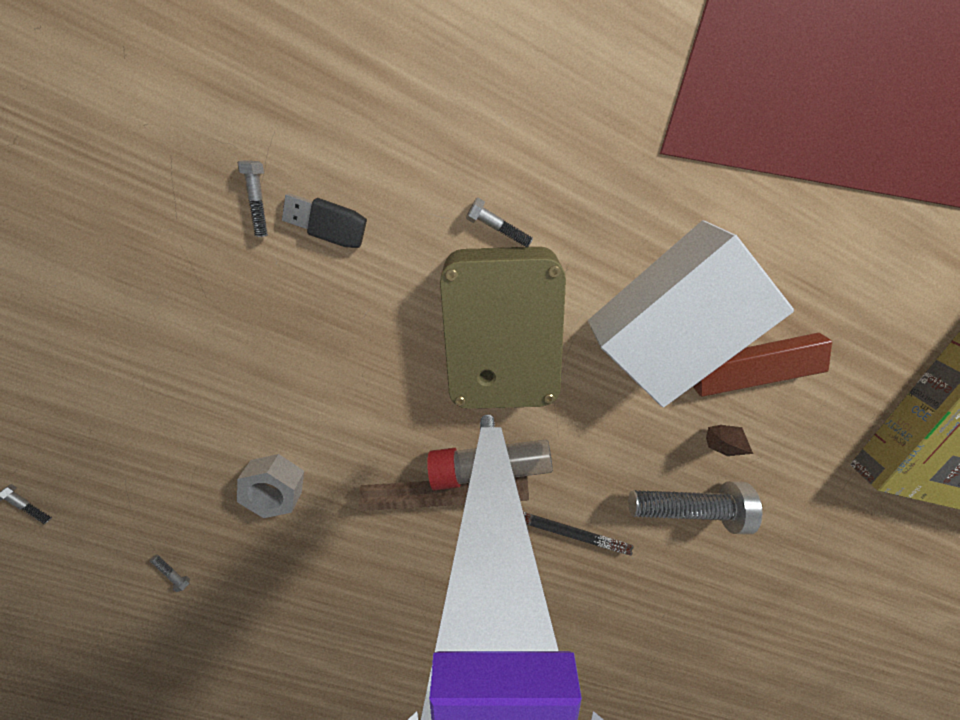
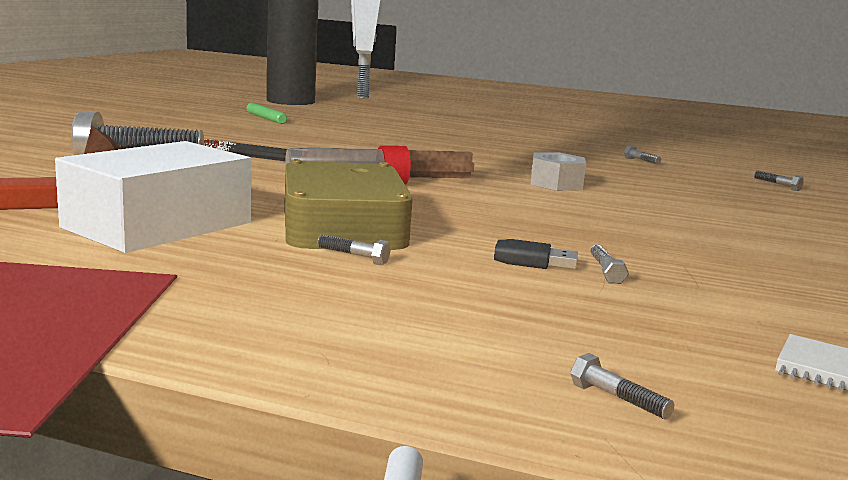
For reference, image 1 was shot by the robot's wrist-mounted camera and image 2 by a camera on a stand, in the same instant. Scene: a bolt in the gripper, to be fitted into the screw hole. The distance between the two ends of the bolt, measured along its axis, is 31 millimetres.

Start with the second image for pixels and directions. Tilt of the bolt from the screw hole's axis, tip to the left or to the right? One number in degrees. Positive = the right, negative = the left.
0.1
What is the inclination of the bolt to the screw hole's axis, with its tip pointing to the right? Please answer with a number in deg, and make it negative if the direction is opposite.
0.1
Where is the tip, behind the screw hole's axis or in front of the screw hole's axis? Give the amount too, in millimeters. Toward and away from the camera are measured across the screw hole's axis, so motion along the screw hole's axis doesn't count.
in front, 0.2 mm
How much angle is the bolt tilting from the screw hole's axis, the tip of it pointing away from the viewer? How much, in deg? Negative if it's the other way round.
0.0
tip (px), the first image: x=487, y=420
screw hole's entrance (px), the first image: x=486, y=377
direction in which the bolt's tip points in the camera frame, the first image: [0.00, -0.47, 0.88]
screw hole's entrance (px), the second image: x=359, y=170
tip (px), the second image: x=363, y=97
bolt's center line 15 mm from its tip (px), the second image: x=364, y=66
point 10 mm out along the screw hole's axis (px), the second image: x=360, y=150
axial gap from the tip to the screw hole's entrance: 36.4 mm
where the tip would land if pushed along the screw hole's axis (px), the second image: x=359, y=170
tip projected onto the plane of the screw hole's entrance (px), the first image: x=486, y=377
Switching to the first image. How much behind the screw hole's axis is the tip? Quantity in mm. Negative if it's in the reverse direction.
-0.1
